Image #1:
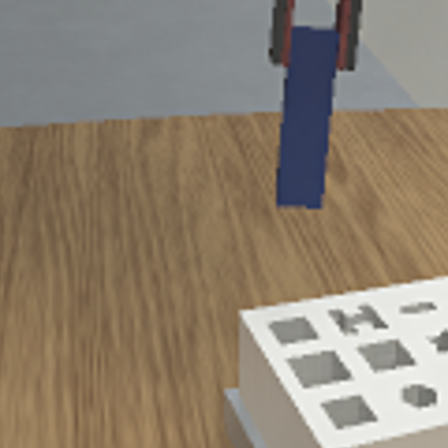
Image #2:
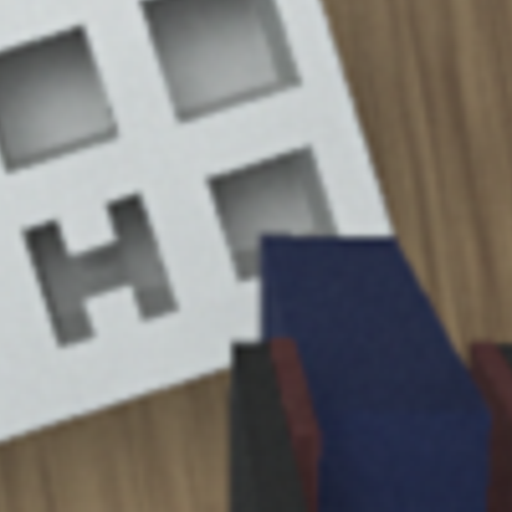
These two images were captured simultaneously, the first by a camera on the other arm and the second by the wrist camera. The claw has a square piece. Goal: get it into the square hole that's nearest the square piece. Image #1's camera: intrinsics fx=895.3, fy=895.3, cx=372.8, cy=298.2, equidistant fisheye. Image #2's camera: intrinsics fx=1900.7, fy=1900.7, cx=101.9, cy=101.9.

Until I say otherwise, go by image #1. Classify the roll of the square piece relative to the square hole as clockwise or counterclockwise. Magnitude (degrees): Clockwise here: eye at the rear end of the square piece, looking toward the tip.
Clockwise, 18 degrees

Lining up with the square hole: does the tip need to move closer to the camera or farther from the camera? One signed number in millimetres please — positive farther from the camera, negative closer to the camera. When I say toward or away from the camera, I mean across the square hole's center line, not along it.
-4.5

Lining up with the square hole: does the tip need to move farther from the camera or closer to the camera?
Closer

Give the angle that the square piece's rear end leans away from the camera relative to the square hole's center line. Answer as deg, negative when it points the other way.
8

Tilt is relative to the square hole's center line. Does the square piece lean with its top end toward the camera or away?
away

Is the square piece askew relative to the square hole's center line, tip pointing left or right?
Left

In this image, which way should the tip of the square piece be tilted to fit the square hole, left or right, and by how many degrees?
Right, 2 degrees

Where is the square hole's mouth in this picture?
(293, 330)

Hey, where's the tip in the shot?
(298, 201)

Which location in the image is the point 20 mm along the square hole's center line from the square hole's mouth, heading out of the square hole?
(295, 277)

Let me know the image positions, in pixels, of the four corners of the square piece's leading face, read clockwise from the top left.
(275, 193), (318, 196), (322, 209), (276, 206)

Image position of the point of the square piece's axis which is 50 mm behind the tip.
(313, 38)

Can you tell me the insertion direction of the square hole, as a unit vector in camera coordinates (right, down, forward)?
[-0.08, 0.86, 0.51]

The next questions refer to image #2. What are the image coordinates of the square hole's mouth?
(274, 214)

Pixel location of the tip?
(325, 299)

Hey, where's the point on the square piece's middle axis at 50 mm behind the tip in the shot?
(390, 484)

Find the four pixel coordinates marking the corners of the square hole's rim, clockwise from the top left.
(204, 178), (311, 143), (344, 249), (238, 283)

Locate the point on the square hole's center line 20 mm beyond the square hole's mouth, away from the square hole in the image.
(295, 230)

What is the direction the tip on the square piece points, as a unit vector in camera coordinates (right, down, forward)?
[0.02, -0.18, 0.98]

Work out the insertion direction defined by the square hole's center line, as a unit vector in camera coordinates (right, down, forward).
[-0.03, -0.04, 1.00]

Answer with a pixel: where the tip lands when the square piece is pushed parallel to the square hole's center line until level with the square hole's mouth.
(273, 249)

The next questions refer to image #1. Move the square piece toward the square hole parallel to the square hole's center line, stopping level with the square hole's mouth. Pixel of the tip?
(292, 323)

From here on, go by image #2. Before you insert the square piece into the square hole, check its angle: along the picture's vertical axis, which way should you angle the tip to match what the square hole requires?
Down

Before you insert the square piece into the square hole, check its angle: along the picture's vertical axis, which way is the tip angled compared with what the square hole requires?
Up
